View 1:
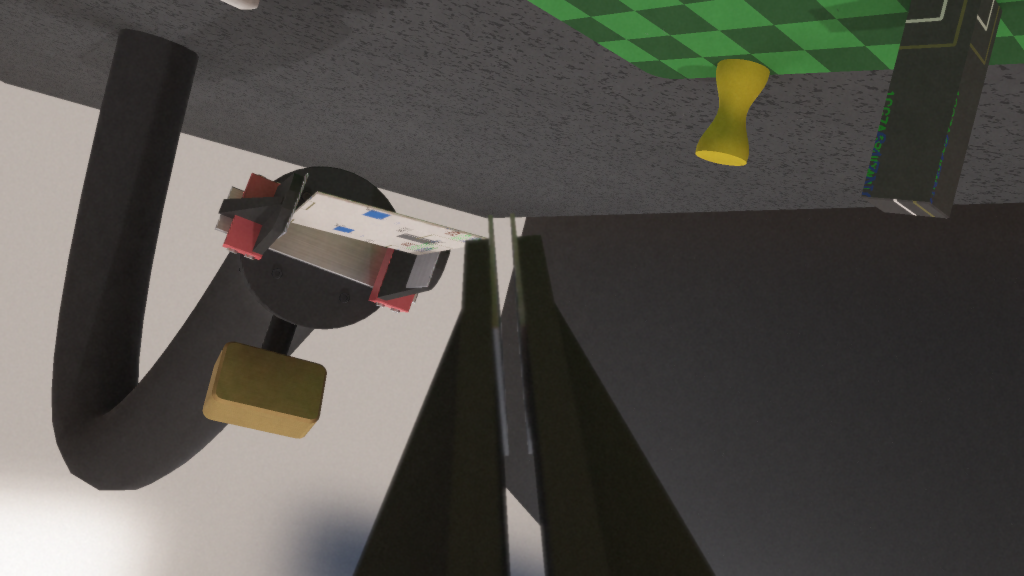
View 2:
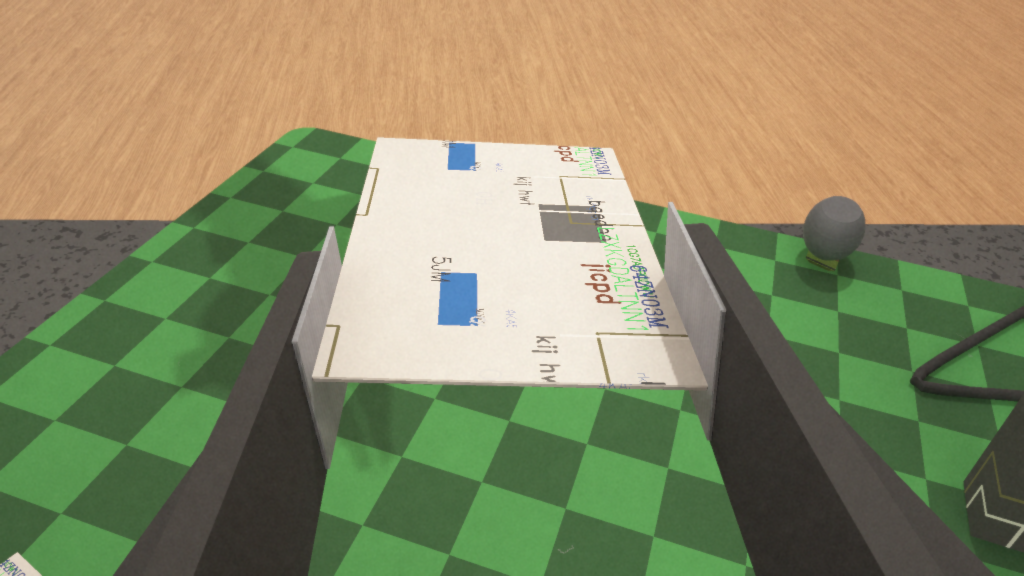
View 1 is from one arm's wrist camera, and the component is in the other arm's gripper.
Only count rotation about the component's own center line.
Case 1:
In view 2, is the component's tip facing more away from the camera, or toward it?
Away
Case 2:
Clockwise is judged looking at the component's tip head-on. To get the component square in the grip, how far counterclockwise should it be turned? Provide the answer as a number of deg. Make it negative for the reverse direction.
-7
